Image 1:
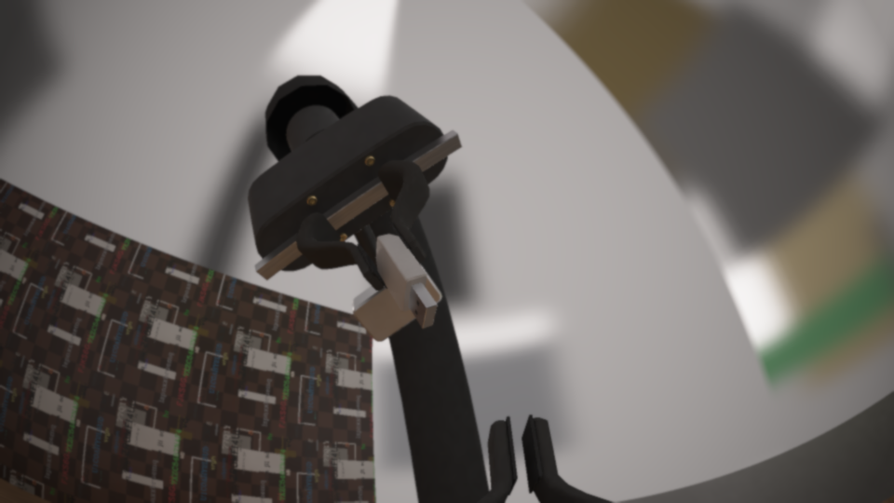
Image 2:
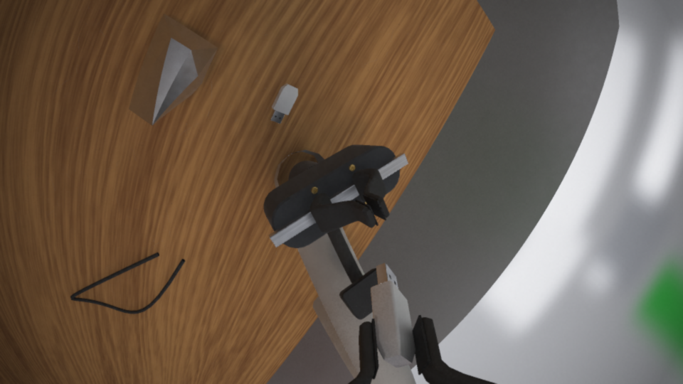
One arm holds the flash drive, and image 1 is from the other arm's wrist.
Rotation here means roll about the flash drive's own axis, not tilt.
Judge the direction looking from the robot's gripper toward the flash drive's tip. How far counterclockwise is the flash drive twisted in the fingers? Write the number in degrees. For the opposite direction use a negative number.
+30
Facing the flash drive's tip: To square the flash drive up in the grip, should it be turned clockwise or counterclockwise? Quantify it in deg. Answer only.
counterclockwise, 30 deg
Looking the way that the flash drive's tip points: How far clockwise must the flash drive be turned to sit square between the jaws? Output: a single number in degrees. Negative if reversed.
+30
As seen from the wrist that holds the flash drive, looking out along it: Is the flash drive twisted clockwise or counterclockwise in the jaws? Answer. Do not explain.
counterclockwise
